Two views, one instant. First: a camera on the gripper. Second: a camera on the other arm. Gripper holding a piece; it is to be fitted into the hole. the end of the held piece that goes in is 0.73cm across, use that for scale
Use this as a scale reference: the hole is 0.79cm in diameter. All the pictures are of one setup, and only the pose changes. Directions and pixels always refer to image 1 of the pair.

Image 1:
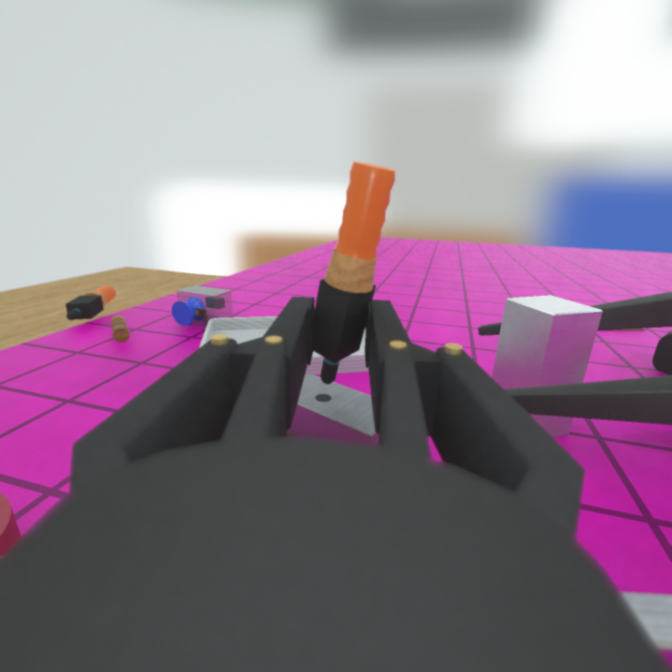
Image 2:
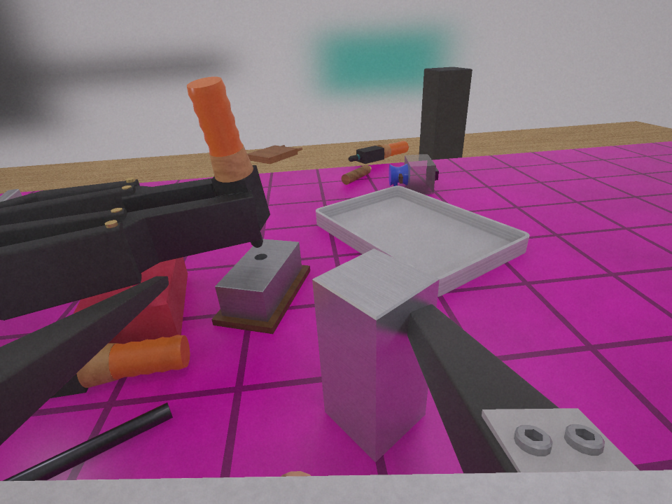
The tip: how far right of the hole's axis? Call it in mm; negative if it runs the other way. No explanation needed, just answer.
1

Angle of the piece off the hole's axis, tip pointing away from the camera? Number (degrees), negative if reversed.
8

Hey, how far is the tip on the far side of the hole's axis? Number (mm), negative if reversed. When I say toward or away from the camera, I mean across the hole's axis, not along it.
-1

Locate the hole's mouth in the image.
(323, 397)

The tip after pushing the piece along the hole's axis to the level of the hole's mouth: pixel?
(326, 398)

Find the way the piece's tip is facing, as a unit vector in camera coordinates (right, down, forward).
[-0.19, 0.87, 0.46]

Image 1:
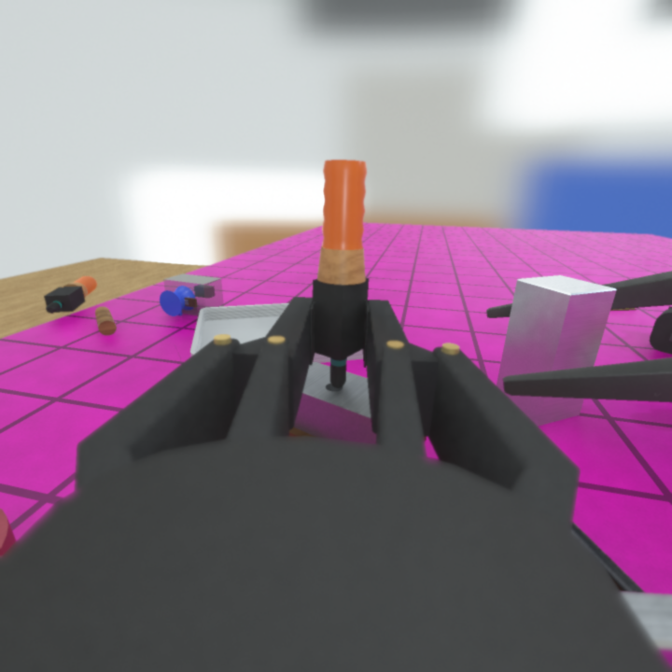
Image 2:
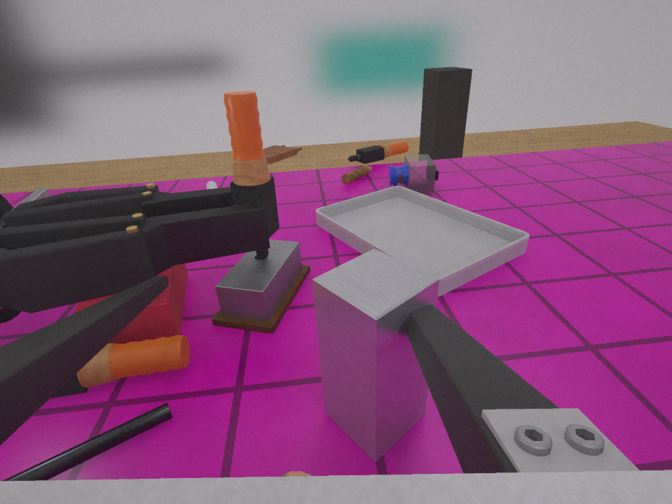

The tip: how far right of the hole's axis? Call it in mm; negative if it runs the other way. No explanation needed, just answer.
2

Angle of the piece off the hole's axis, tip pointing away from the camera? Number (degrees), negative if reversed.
-1

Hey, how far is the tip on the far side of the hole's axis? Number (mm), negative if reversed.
1

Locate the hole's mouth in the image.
(334, 387)

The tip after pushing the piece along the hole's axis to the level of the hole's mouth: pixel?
(337, 385)

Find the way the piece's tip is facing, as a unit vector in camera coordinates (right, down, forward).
[-0.03, 0.94, 0.35]

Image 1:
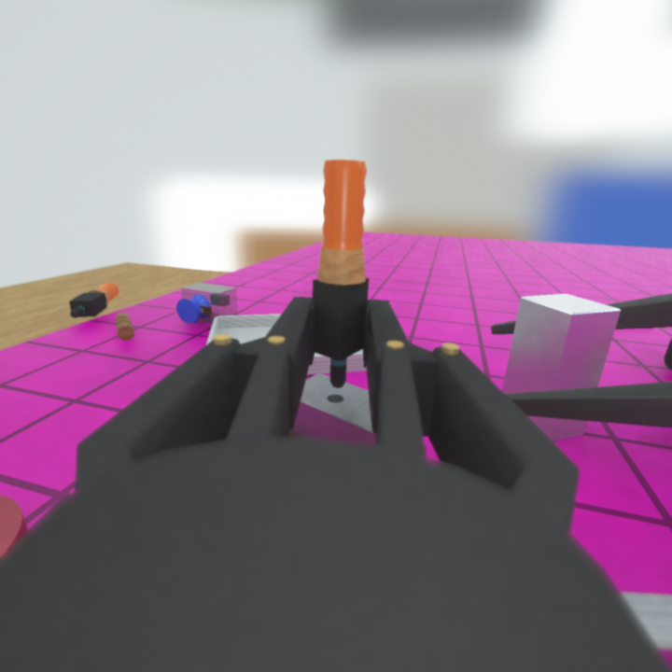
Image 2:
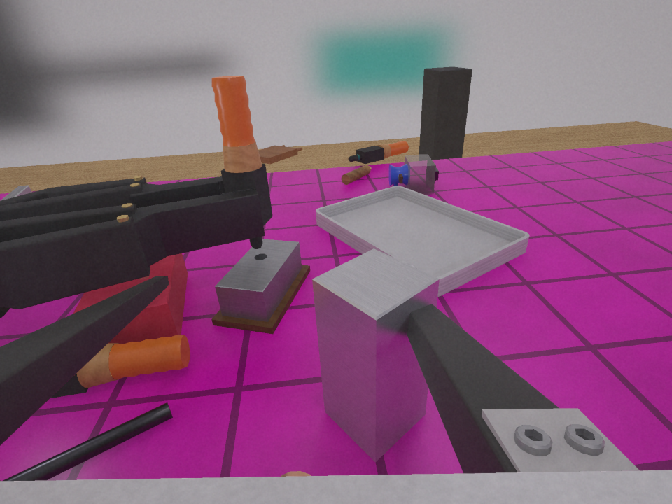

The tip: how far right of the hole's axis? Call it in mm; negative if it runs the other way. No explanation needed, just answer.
1

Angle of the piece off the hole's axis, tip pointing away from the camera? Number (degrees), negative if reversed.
0

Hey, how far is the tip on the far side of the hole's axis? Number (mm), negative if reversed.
-1

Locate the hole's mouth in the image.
(335, 398)

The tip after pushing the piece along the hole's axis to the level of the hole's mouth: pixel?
(337, 399)

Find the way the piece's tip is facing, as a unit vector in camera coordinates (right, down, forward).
[-0.03, 0.94, 0.35]

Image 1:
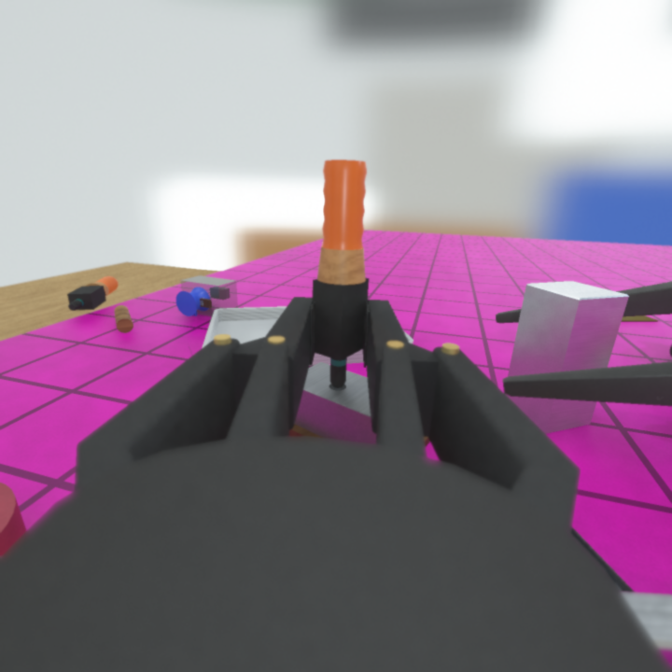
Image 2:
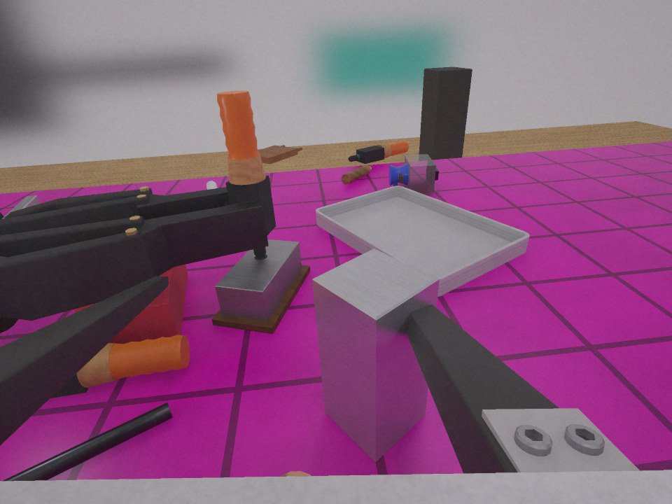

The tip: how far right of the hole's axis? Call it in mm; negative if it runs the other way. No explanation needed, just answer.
0

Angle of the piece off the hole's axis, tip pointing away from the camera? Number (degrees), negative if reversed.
0

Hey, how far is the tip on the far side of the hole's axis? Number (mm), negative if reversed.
0

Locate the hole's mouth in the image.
(337, 386)

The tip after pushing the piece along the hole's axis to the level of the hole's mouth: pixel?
(337, 386)

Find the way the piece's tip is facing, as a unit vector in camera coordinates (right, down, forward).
[-0.03, 0.94, 0.35]

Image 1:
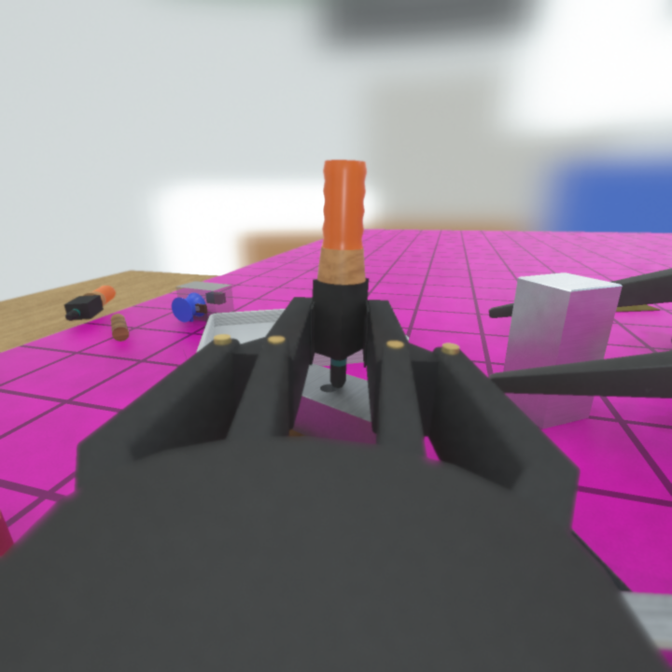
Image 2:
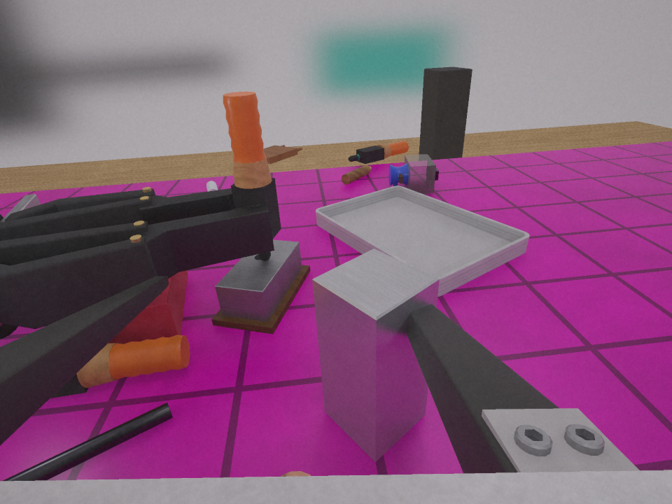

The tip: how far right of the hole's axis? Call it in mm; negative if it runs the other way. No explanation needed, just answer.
4

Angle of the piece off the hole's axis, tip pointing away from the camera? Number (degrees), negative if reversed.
0

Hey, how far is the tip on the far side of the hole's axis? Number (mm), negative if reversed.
2

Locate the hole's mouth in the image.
(328, 388)

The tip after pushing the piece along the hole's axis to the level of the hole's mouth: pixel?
(337, 386)

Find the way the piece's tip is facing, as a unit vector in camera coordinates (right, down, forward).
[-0.03, 0.94, 0.35]

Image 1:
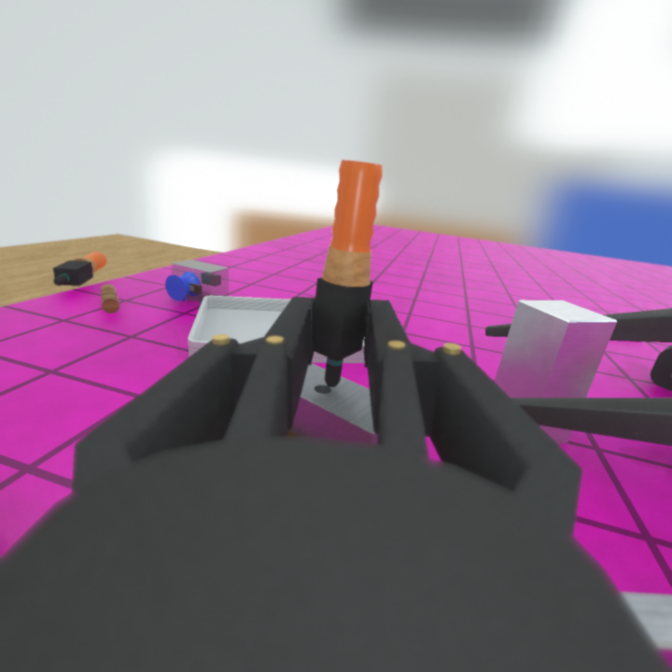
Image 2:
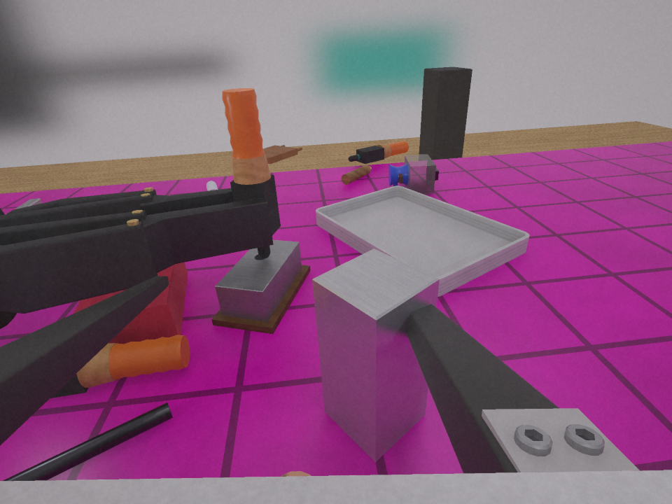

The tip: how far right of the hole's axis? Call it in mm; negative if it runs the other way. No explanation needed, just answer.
4

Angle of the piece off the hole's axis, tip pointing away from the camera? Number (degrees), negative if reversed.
0

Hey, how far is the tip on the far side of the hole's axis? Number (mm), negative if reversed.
2

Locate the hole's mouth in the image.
(322, 389)

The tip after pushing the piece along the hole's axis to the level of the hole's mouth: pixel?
(331, 387)

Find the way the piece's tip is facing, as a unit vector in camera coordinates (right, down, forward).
[-0.12, 0.92, 0.37]
